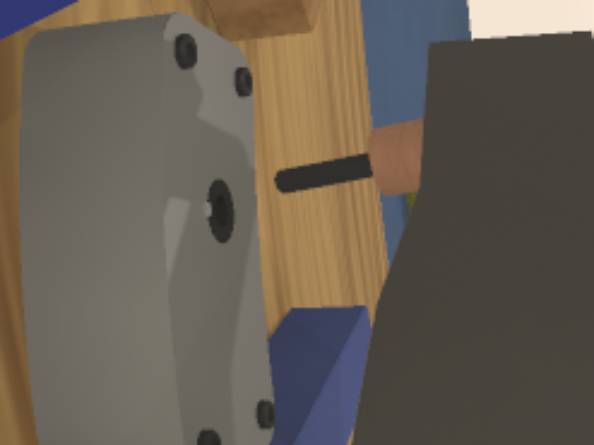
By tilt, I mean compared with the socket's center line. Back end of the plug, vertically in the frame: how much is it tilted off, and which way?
6°, up

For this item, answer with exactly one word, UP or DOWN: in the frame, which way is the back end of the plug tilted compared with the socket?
UP

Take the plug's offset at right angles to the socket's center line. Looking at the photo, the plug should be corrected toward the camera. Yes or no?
Yes

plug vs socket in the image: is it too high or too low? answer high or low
high

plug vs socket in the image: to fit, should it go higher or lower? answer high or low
low

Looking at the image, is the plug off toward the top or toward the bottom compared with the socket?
It's off toward the top of the image.

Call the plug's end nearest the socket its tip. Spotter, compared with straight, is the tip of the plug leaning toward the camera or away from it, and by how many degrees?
Away from the camera, 4°

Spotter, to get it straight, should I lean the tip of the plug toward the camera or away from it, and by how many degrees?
Toward the camera, 4°
